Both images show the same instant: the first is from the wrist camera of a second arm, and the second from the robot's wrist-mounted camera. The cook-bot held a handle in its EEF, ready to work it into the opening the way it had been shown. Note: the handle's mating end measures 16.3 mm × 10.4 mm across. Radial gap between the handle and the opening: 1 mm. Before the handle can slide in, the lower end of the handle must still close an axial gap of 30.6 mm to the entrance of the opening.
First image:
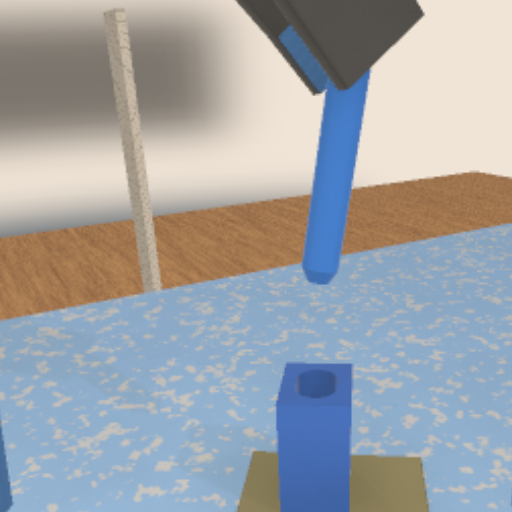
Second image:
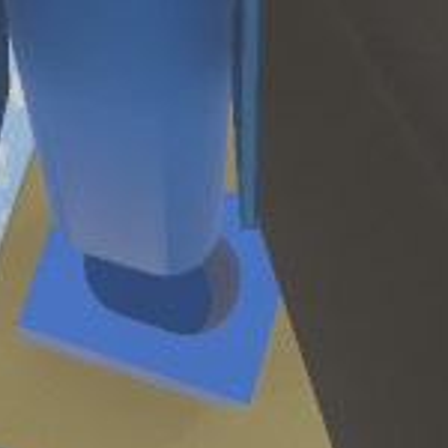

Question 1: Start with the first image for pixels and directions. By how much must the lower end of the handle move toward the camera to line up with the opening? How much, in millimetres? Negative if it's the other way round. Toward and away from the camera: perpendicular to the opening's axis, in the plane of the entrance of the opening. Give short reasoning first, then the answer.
Lower end at [318, 280], opening at [316, 383]
Gap along the axis ≈ 30.6 mm
Pushed straight in, it lands at [318, 375]
Its miss has a component of 7.3 px away from the camera
Scale that way ≈ 1.51 px/mm
Offset = 7.3 / 1.51 = 4.8 mm
So: +4.8
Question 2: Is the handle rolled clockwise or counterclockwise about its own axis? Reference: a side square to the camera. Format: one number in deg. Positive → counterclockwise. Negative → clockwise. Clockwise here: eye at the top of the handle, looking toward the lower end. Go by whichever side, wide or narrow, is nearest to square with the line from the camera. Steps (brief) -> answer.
Across its lower end, its midline runs from [307, 278] to [329, 282]
Square to the camera, that would run from [307, 279] to [329, 282]
So it's rolled about 1° clockwise
So: -1
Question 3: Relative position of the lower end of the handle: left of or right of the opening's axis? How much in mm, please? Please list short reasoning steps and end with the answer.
Lower end at [318, 280], opening at [316, 383]
Gap along the axis ≈ 30.6 mm
Pushed straight in, it lands at [318, 375]
Its miss has a component of 2.5 px right
Scale that way ≈ 3.27 px/mm
Offset = 2.5 / 3.27 = 0.8 mm
So: 0.8 mm right
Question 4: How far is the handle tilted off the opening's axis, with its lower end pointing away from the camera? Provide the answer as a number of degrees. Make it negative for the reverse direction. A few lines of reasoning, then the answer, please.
If it were straight, the handle would be seen about 72° from end-on
It's seen about 78° from end-on
Its top leans 78 - 72 = 6° away from the camera, so its lower end points toward the camera
So: -6
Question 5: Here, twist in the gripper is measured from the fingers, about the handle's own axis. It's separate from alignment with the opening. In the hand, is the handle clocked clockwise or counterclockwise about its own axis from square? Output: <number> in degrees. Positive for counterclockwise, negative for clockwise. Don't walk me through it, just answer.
-17
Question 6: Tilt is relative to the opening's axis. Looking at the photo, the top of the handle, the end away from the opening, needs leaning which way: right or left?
left
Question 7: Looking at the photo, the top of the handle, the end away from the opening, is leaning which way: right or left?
right
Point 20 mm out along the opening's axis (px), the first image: [315, 321]
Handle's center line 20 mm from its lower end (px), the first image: [329, 208]
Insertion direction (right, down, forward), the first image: [0.03, 0.88, 0.47]
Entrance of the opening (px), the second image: [162, 269]
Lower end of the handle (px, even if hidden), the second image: [136, 222]
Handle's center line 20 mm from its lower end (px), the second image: [131, 155]
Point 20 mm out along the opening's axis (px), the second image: [175, 253]
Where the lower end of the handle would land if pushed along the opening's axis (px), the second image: [123, 252]
